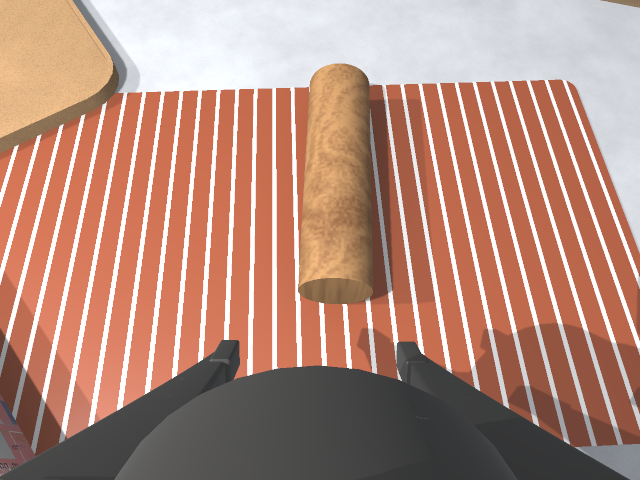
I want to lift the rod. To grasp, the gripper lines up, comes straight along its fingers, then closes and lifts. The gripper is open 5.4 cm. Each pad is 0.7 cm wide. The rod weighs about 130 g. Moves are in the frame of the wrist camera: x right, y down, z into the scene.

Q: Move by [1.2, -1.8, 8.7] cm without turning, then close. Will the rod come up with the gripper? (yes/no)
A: no

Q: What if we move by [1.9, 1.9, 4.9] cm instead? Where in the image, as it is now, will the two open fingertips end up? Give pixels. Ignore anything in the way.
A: [301, 369] and [421, 370]

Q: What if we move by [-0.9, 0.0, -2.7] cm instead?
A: [190, 375] and [379, 377]
